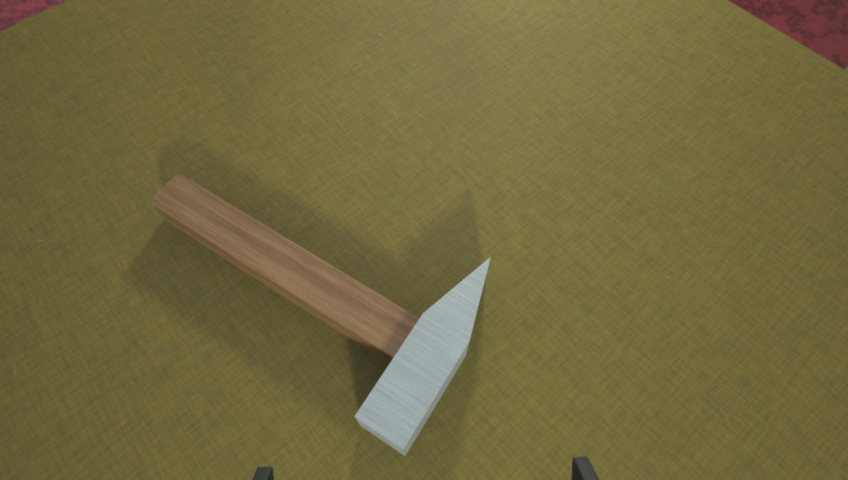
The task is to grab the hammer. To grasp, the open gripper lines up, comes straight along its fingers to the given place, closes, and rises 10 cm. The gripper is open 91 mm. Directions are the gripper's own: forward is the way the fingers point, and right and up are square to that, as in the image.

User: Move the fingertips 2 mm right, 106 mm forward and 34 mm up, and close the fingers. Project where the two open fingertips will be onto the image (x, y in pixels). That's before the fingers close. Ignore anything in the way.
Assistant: (329, 278) and (515, 273)

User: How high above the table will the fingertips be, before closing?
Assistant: 44 mm

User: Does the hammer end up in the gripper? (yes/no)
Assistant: no

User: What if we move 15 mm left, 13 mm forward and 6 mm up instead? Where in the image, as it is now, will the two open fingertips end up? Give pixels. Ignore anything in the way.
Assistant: (238, 442) and (516, 433)

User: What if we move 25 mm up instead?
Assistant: (268, 408) and (573, 398)

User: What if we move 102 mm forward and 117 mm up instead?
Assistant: (311, 103) and (514, 98)

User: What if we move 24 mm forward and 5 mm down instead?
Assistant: (294, 449) and (550, 441)

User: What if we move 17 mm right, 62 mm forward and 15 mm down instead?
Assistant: (355, 416) and (567, 409)

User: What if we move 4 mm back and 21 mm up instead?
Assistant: (265, 430) and (577, 420)

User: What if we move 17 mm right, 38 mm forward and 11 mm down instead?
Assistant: (349, 442) and (586, 435)
